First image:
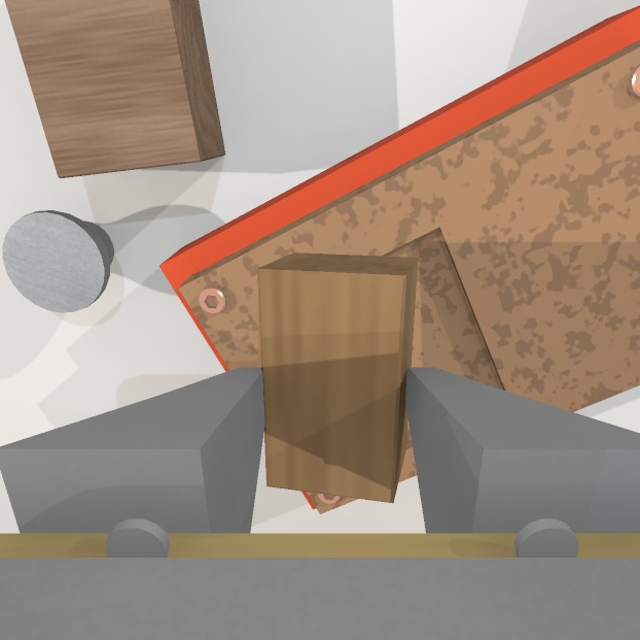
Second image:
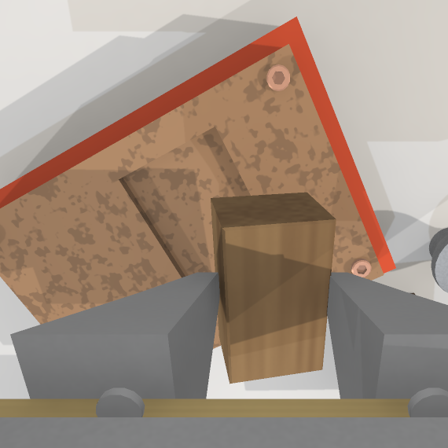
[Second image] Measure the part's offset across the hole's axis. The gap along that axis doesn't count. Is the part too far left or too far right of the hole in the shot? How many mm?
Right, 15.8 mm

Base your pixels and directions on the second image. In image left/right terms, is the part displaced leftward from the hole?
No

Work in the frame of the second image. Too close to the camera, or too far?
Too far.

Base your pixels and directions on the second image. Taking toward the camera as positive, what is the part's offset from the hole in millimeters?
-1.7 mm

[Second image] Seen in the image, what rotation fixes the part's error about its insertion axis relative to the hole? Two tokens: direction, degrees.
anticlockwise 26

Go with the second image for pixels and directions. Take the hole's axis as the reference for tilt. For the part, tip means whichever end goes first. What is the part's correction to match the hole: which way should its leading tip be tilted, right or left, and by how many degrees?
Right, 14 degrees

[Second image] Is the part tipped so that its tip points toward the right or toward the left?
Its tip points toward the left.
